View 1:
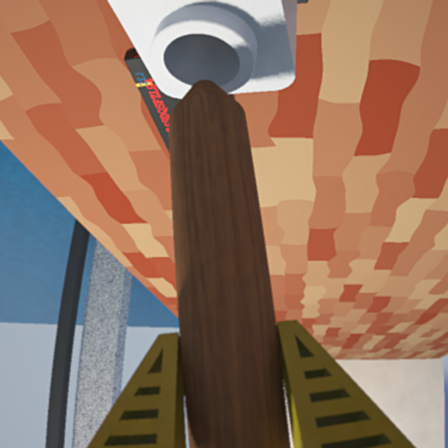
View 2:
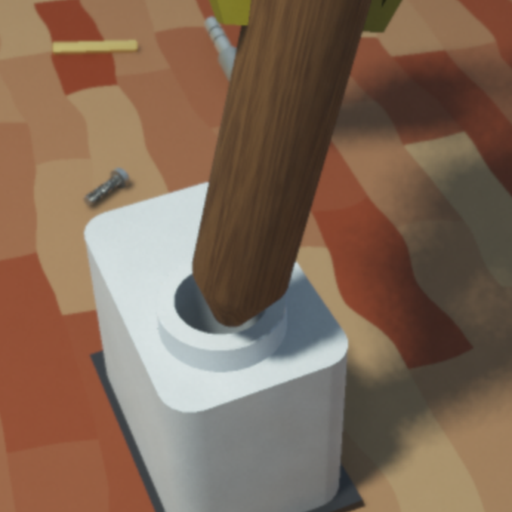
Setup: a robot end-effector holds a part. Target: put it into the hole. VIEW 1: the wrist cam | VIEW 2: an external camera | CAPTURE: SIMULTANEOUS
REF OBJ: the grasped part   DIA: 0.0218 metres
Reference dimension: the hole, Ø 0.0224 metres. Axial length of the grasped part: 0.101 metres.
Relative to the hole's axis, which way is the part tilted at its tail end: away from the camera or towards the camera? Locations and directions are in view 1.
towards
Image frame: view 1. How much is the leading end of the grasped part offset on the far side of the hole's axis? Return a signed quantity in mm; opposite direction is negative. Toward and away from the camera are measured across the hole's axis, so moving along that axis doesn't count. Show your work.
View 1: tip at (204, 88), hole at (201, 62)
View 2: tip at (229, 315), hole at (221, 298)
Let g be the gap along the axis, d the offset away from view 1's camera, and s the offset to the right in view 1
s ≈ 2.5 mm
In view 1 it looks 7.8 mm out along the axis: 0.69 g + 0.73 d - 0.01 s = 7.8
In view 2 it looks -3.8 mm out along the axis: 0.69 g - 0.72 d - 0.07 s = -3.8
Solving: g = 3.0 mm, d = 7.9 mm
Answer: 7.9
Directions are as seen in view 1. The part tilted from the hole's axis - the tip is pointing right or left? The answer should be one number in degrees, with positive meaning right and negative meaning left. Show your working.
Tip at (204, 88)
50 mm back along its center line: (218, 237)
If it were straight, that would be at (175, 238)
The difference has a component of 41.9 px right
At about 4.12 px/mm, that's 41.9 / 4.12 = 10.2 mm
Its tail end leans asin(10.2 / 50) = 12° that way, so its tip points left
Answer: -12
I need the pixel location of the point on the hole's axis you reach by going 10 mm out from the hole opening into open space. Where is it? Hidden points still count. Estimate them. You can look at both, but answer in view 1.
(195, 85)
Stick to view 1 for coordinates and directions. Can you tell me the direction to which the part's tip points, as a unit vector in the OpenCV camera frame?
[-0.10, -0.95, 0.28]
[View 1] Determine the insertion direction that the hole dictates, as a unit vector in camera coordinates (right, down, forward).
[0.11, -0.96, 0.26]
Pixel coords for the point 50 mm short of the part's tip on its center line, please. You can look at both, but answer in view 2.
(274, 135)
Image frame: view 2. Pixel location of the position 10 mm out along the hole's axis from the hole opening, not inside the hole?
(219, 268)
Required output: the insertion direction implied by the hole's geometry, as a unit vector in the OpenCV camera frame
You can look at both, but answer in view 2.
[0.06, 0.76, 0.65]
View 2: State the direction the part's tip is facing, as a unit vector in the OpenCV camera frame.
[-0.15, 0.78, 0.61]
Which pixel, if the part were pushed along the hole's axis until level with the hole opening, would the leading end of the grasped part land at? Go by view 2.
(230, 324)
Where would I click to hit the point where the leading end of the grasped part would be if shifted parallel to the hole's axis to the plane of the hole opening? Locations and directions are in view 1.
(205, 81)
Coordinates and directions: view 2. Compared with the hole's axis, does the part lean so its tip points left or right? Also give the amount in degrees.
left, 12 deg
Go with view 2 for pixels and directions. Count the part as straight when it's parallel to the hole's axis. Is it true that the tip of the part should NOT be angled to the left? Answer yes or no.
yes
